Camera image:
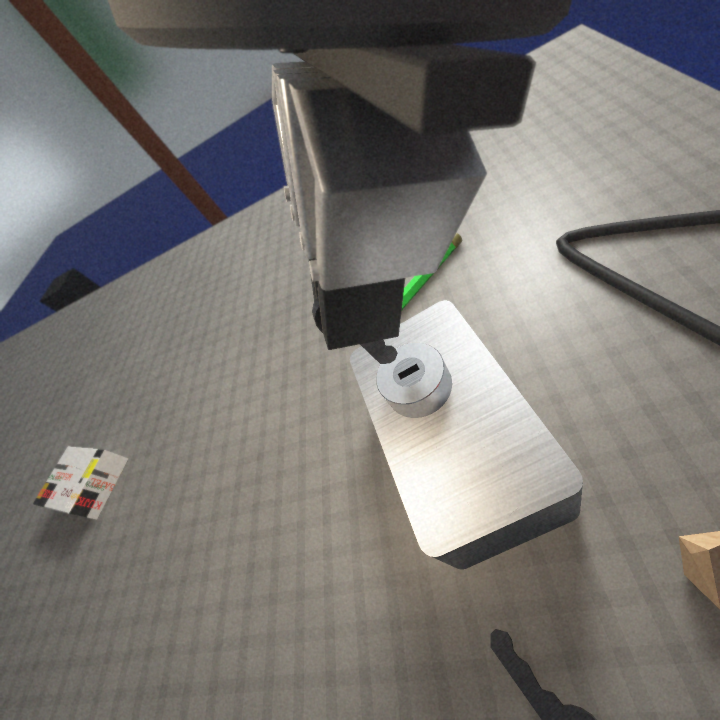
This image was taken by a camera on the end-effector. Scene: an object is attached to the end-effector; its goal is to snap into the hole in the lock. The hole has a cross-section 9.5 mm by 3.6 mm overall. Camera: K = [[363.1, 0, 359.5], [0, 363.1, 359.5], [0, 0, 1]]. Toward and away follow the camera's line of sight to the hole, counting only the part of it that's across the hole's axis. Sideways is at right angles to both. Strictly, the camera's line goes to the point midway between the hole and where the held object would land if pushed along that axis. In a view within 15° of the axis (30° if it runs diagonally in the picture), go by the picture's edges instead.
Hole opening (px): x=408, y=371
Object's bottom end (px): x=391, y=359
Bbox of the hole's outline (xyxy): [397, 363, 419, 380]
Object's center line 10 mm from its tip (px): x=380, y=348
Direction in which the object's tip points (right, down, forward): [0.49, 0.44, 0.76]
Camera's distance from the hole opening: 15.9 cm
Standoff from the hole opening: 1.27 cm
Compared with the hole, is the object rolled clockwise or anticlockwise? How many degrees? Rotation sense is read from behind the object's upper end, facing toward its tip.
0 degrees
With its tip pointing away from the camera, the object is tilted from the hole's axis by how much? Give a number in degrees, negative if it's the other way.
3
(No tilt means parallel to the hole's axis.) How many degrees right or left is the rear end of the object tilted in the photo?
6° left.
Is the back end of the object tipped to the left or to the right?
left
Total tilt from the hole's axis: 6 degrees
